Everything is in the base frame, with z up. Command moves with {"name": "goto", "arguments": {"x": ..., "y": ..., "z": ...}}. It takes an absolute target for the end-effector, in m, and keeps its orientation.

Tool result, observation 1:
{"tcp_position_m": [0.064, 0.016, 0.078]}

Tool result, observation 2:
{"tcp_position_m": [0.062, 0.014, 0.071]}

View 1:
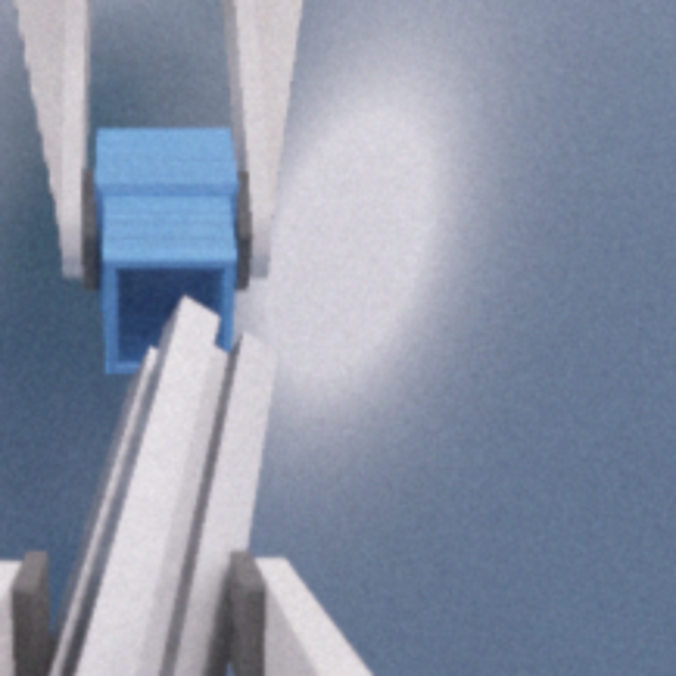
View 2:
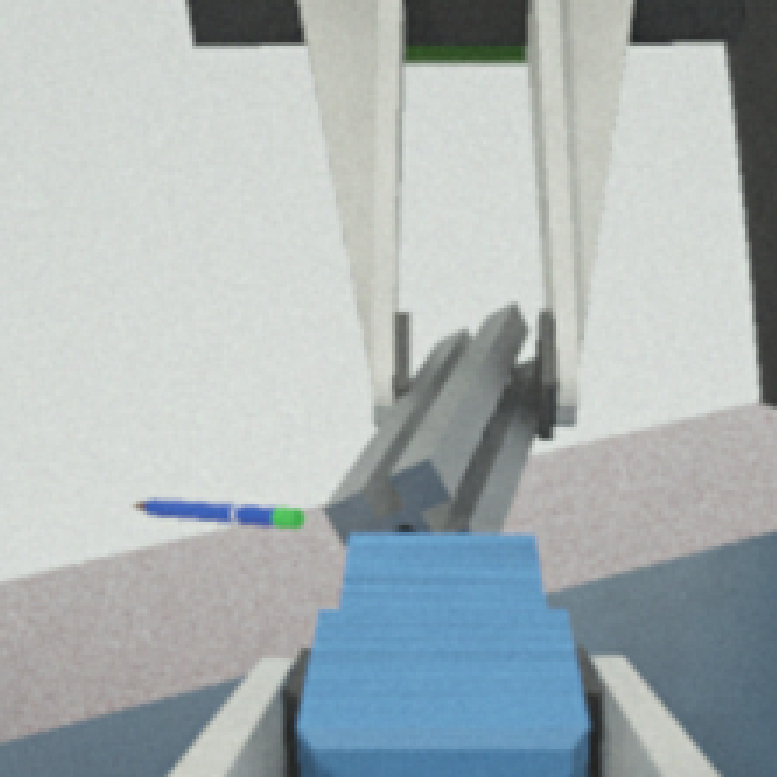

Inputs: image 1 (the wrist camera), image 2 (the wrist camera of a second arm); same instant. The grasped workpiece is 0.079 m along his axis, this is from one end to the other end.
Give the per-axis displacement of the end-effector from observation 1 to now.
[-0.002, -0.002, -0.007]
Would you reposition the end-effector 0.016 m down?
{"name": "goto", "arguments": {"x": 0.062, "y": 0.014, "z": 0.055}}
